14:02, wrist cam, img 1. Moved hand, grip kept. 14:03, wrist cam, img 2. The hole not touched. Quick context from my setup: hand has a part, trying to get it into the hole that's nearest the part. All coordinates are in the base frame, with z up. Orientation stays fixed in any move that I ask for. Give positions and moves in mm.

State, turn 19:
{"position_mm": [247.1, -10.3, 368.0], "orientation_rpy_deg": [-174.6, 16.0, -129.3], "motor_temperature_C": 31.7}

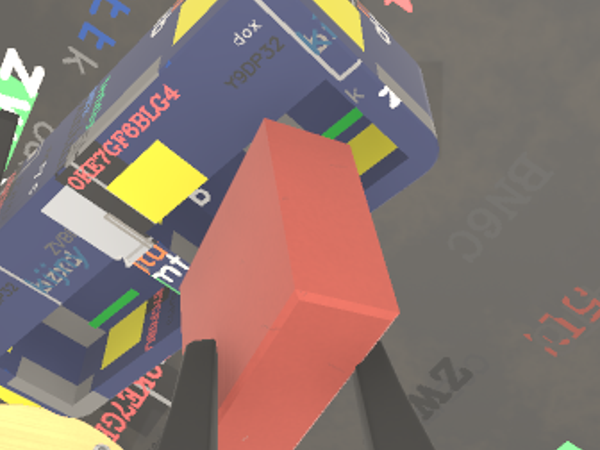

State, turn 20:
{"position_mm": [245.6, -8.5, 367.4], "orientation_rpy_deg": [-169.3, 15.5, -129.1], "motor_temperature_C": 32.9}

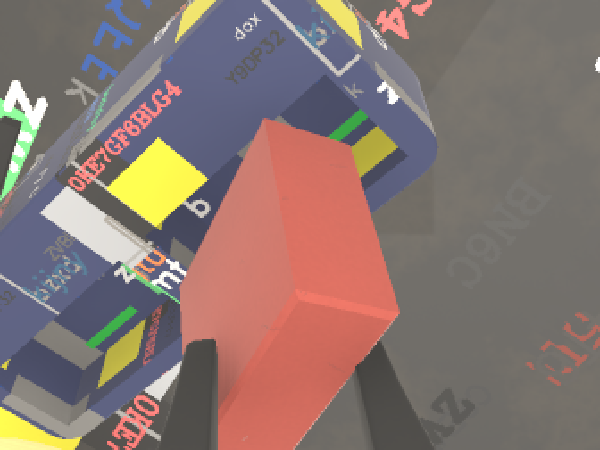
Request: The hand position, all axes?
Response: [245.6, -8.5, 367.4]
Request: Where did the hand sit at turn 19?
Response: [247.1, -10.3, 368.0]
